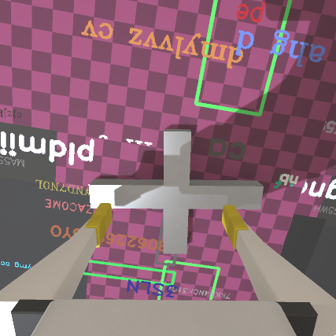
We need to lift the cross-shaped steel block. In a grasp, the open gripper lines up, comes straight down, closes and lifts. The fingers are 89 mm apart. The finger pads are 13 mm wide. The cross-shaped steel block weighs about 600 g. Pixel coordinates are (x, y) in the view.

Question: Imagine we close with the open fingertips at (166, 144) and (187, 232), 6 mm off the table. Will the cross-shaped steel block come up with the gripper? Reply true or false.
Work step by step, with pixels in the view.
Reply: Way in: a finger hits the cross-shaped steel block at (187, 238).
Answer: false
